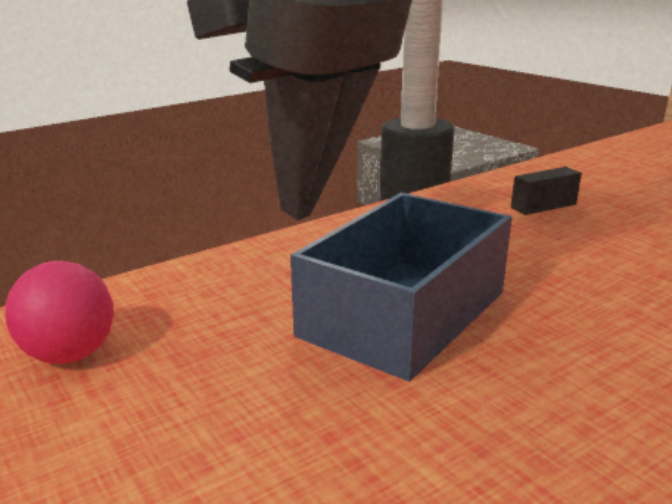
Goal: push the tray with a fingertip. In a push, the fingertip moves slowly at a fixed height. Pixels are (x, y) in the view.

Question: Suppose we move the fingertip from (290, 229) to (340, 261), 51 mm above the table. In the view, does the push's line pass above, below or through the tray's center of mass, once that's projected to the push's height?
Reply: Below it

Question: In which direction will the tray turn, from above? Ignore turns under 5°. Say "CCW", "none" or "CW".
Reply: CCW
